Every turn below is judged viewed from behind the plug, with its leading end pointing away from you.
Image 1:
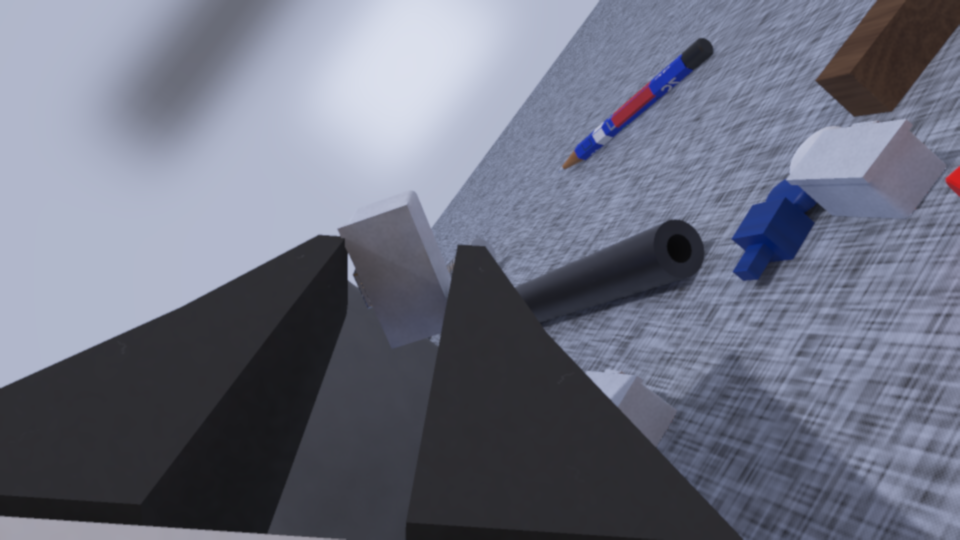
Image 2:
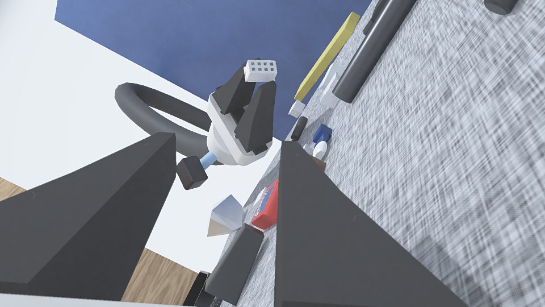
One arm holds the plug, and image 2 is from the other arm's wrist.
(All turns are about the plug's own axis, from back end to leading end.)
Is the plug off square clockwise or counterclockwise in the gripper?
Counterclockwise

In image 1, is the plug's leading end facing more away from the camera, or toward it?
Away

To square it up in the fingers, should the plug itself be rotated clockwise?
Yes
